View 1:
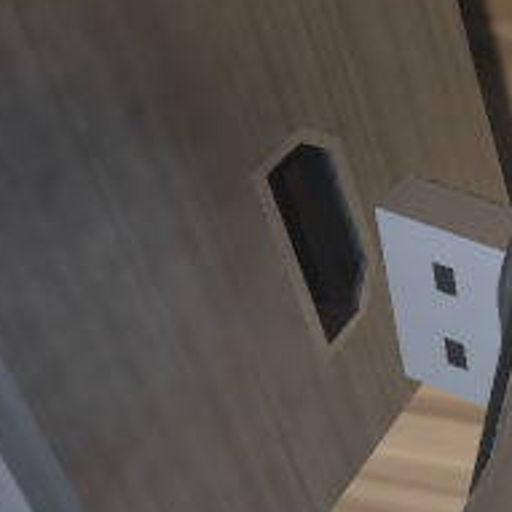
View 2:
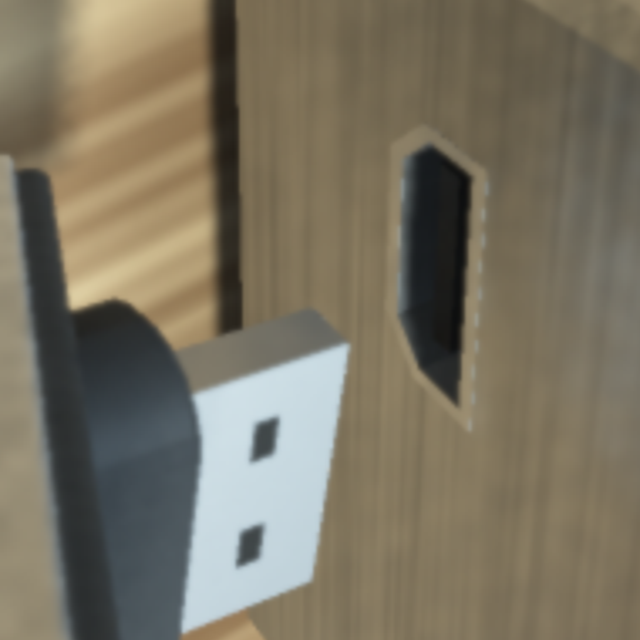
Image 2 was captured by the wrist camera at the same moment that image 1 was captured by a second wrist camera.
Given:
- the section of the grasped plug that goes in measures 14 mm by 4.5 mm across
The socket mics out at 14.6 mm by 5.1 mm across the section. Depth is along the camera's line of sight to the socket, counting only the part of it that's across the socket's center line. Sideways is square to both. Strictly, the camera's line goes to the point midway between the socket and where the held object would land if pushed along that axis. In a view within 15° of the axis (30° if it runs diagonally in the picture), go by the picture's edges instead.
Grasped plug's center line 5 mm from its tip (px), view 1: (484, 291)
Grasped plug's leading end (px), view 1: (411, 265)
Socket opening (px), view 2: (432, 266)
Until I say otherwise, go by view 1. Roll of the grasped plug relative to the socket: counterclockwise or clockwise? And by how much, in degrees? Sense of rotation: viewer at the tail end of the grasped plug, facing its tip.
0 deg
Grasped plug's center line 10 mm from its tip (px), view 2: (121, 498)
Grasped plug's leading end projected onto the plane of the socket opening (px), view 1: (275, 235)
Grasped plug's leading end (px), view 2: (304, 432)
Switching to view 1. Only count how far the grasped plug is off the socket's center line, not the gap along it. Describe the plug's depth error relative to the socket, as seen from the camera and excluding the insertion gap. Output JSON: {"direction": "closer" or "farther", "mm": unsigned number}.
{"direction": "closer", "mm": 4.5}
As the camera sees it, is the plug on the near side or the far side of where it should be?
the near side
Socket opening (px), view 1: (324, 235)
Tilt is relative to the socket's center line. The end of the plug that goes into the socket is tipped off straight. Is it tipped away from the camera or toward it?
toward
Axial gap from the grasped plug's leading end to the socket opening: 10.0 mm
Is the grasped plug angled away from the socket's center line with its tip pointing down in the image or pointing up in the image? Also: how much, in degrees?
6 deg up
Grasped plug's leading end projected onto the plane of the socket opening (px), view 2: (473, 356)
